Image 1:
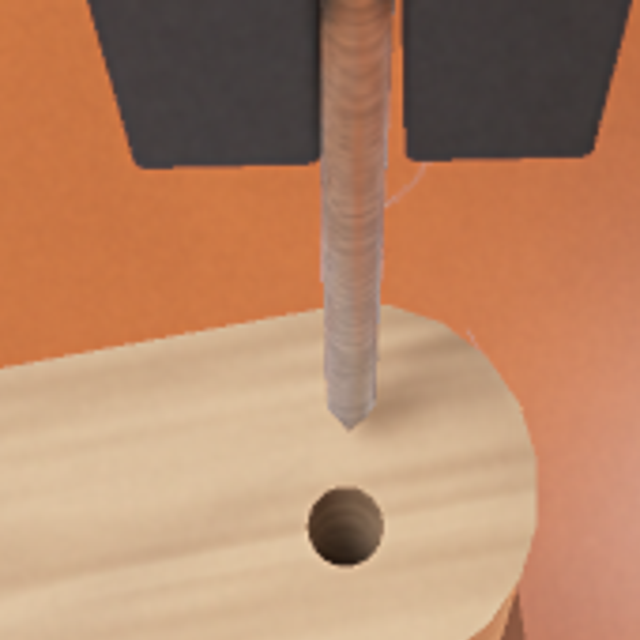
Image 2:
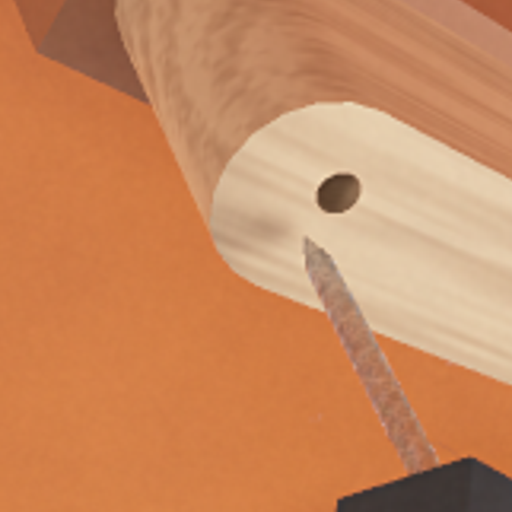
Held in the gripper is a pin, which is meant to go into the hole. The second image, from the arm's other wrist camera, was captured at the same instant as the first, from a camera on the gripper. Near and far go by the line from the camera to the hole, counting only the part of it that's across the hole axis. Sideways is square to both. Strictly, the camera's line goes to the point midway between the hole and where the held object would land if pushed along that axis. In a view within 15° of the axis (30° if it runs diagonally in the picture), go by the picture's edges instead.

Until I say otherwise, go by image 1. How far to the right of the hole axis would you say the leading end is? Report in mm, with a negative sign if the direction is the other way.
0.2
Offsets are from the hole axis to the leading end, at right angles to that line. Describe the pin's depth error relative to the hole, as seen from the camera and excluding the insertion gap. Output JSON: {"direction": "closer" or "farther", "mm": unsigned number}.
{"direction": "farther", "mm": 4.2}
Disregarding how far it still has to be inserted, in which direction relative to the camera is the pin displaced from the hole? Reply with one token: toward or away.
away
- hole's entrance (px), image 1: (345, 526)
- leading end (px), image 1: (349, 427)
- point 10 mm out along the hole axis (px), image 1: (346, 445)
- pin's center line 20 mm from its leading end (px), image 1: (353, 204)
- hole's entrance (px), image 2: (338, 193)
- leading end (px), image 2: (305, 238)
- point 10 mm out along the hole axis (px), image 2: (381, 270)
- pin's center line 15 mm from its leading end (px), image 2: (368, 360)
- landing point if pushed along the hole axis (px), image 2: (301, 229)
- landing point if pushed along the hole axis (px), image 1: (349, 437)
